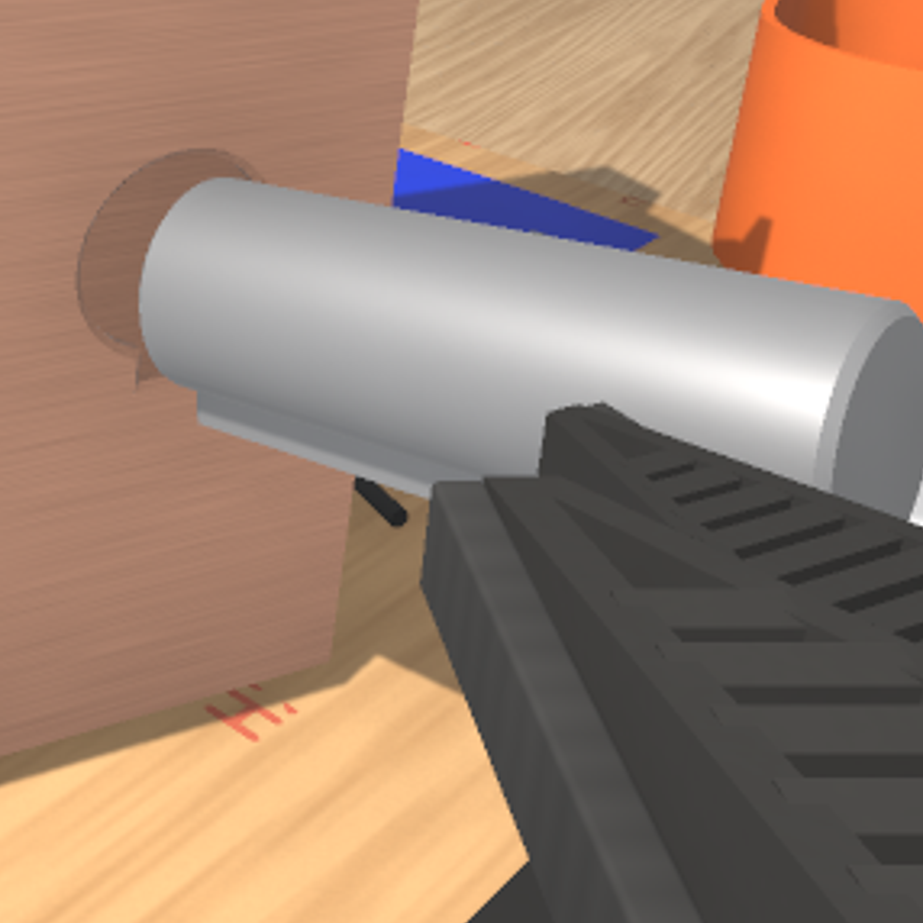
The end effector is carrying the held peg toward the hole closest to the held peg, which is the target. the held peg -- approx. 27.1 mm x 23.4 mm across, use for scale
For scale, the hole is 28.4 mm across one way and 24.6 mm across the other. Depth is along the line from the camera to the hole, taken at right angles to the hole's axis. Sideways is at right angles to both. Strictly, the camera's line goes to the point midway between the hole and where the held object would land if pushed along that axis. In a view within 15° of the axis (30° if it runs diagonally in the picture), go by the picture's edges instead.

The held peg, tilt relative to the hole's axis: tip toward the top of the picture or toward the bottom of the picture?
down

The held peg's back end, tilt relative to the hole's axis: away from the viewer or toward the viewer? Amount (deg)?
8° away

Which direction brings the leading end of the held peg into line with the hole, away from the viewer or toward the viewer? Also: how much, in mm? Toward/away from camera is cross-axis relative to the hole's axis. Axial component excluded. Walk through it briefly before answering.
Tip at (204, 281), hole at (180, 257)
Gap along the axis ≈ 7.9 mm
Pushed straight in, it lands at (169, 252)
Its miss has a component of 11.3 px toward the viewer
Scale that way ≈ 6.82 px/mm
Offset = 11.3 / 6.82 = 1.7 mm
Answer: 1.7 mm away

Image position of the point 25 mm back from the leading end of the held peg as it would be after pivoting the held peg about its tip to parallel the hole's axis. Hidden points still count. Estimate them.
(338, 388)
